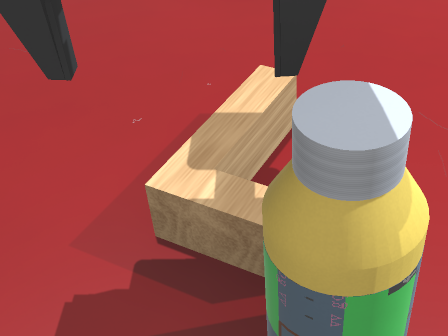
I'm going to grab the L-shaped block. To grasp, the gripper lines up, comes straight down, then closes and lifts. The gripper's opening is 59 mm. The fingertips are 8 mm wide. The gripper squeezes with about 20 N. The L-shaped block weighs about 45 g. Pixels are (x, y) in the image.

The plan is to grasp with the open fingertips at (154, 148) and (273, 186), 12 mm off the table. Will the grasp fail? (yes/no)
no
